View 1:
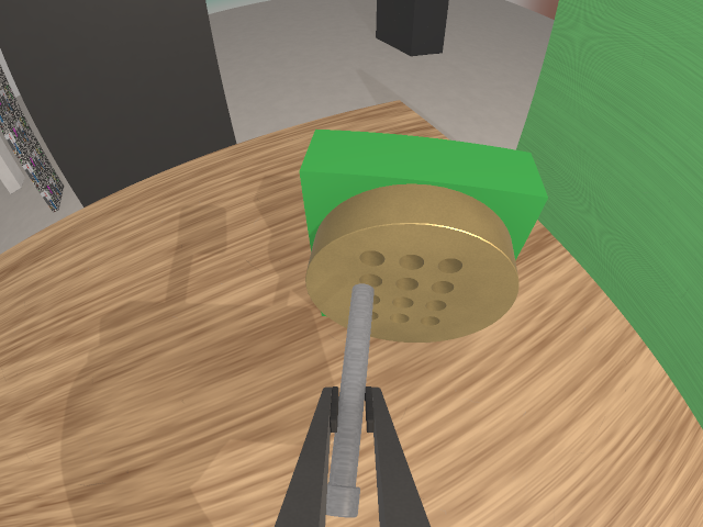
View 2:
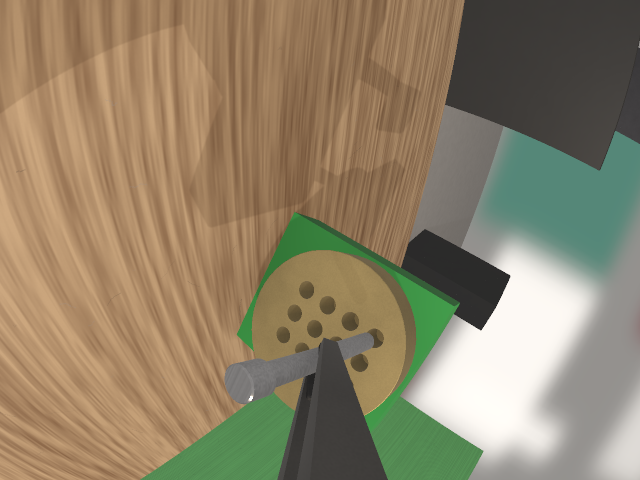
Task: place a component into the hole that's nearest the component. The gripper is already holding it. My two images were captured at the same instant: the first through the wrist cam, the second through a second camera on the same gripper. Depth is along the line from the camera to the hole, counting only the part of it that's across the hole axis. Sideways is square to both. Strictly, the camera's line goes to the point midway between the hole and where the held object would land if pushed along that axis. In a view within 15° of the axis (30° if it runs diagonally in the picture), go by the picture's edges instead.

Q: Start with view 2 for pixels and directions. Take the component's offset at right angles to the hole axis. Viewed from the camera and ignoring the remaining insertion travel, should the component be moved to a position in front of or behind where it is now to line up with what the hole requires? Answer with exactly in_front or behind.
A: behind
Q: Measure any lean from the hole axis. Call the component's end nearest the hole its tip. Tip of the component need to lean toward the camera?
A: No
